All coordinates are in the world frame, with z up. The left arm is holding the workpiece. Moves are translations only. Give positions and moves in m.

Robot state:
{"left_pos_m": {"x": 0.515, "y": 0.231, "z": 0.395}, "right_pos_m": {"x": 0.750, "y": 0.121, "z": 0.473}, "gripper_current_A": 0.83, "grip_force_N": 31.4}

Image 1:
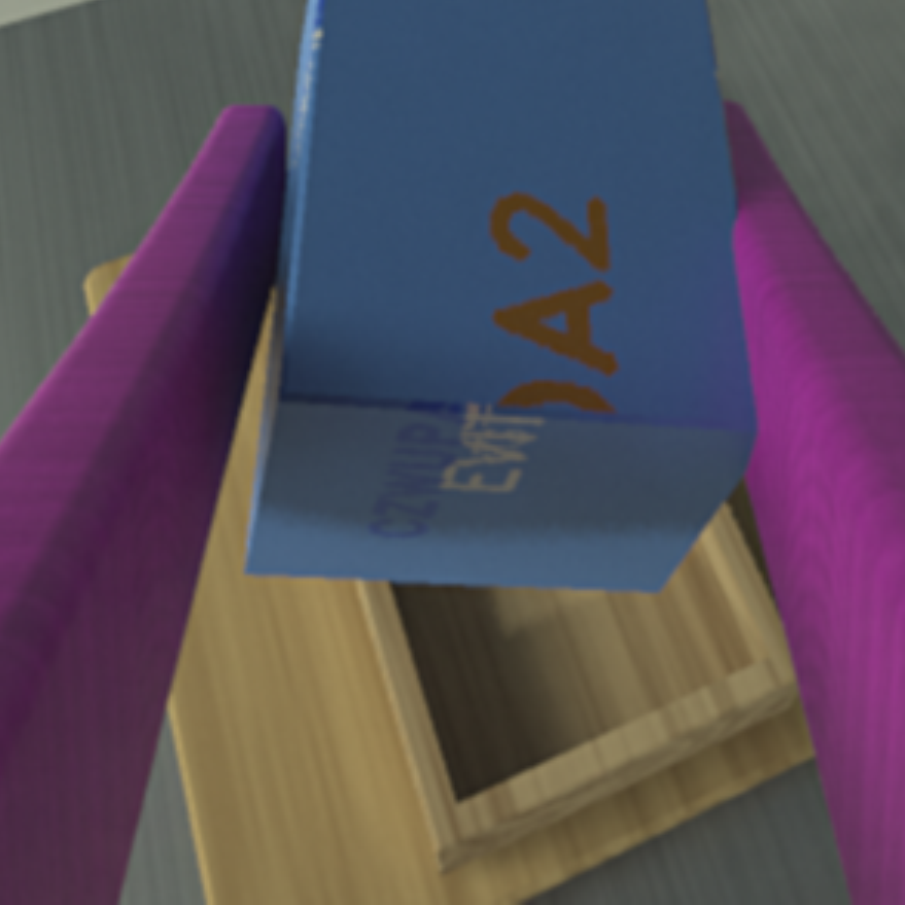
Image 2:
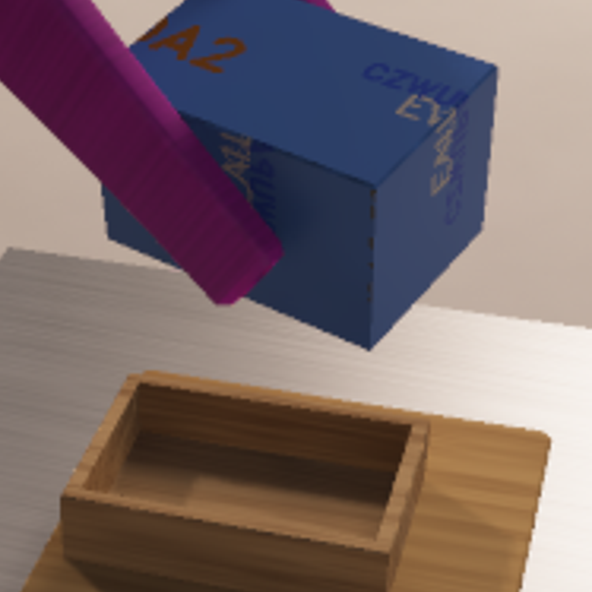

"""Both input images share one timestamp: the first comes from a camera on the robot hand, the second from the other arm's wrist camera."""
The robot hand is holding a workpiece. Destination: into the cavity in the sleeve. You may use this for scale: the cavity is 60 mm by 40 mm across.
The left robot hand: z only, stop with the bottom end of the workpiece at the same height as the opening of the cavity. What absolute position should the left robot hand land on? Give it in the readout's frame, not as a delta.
{"x": 0.515, "y": 0.231, "z": 0.348}
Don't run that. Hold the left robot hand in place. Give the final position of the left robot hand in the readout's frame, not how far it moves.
{"x": 0.515, "y": 0.231, "z": 0.395}
